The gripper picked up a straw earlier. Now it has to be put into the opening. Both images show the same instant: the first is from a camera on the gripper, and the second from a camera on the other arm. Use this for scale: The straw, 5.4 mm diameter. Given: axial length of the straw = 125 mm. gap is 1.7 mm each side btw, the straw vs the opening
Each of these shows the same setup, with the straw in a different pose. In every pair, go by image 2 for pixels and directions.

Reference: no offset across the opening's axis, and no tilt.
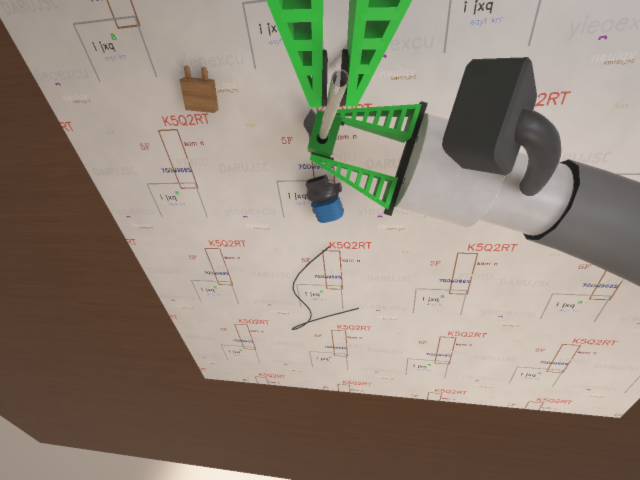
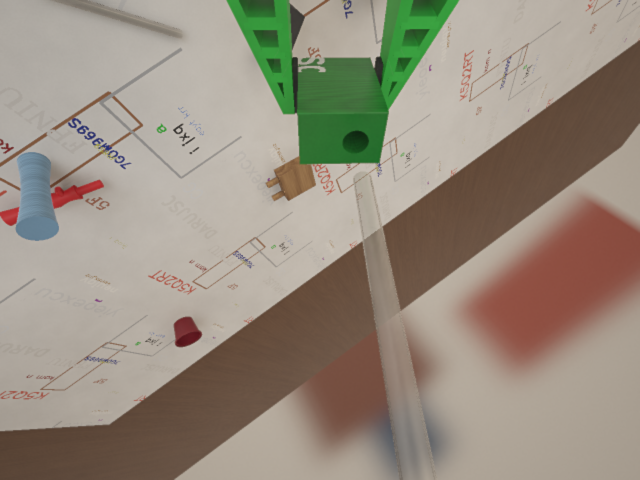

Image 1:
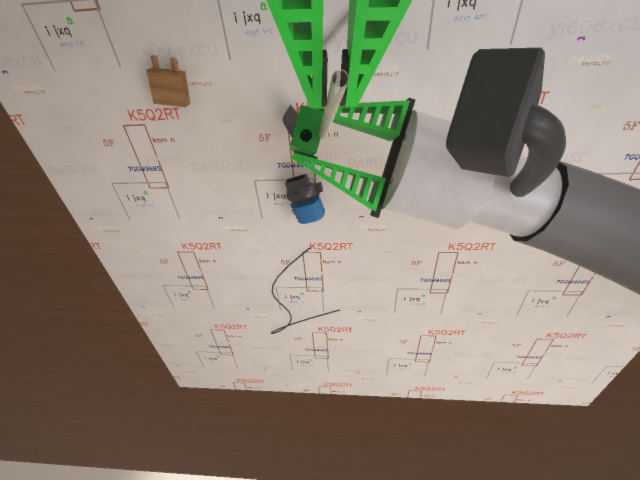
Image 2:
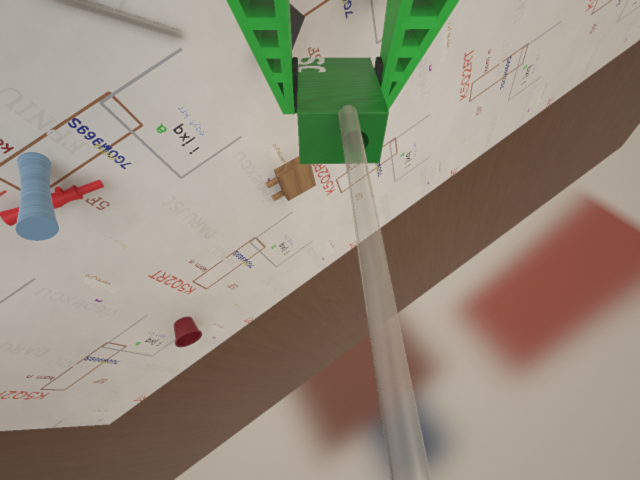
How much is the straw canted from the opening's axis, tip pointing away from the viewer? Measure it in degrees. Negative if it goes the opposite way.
-4

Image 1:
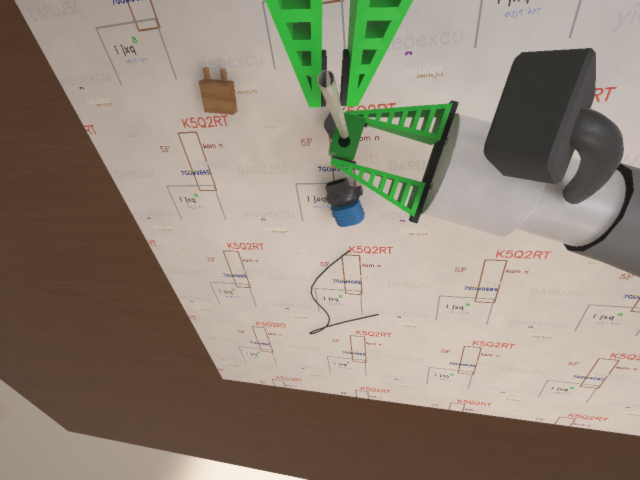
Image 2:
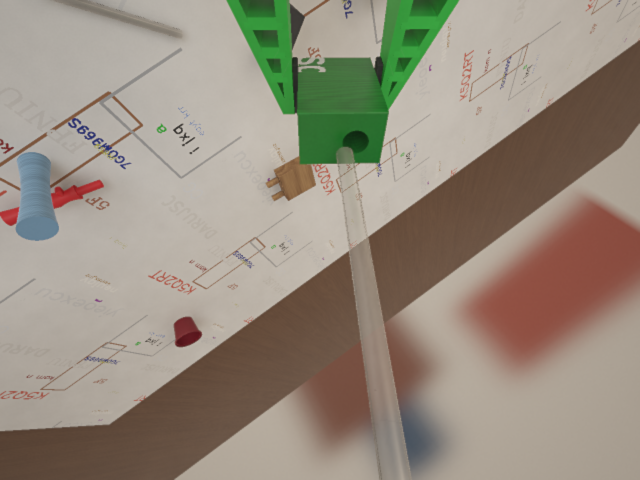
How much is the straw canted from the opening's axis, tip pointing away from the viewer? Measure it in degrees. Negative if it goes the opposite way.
-5
